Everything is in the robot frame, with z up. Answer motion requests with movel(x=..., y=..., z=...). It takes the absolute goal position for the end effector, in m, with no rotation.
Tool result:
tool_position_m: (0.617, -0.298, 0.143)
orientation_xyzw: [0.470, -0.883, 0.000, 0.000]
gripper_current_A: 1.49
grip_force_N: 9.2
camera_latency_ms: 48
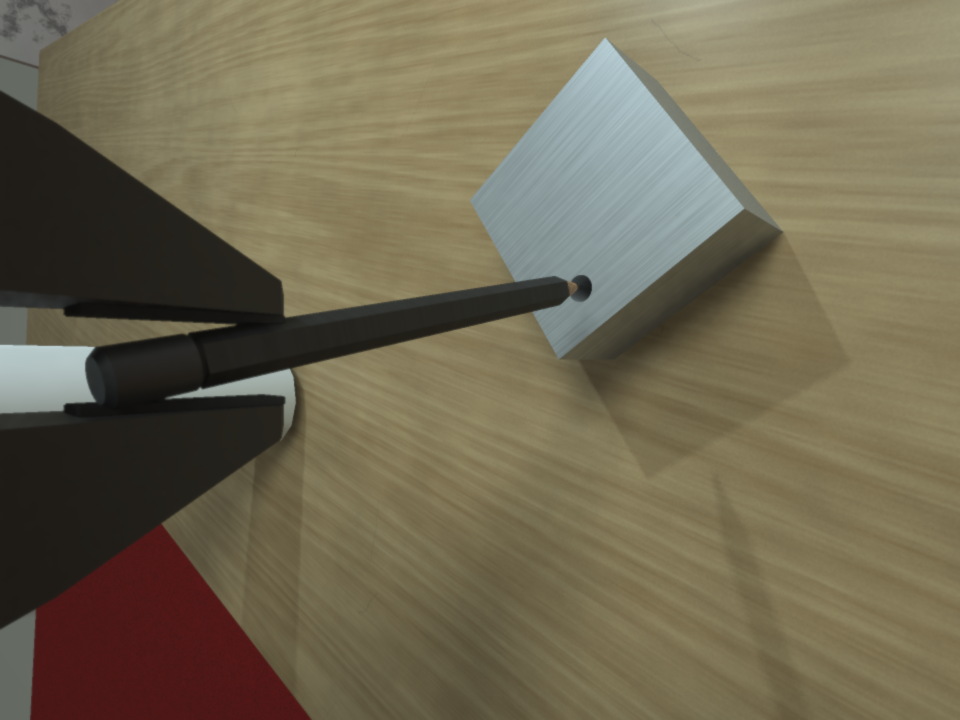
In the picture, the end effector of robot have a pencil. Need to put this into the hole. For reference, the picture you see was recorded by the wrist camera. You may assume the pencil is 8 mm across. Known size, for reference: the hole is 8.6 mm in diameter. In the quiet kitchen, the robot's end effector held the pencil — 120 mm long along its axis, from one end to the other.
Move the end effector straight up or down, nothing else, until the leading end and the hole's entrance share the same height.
movel(x=0.617, y=-0.298, z=0.130)
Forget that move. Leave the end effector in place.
movel(x=0.617, y=-0.298, z=0.143)
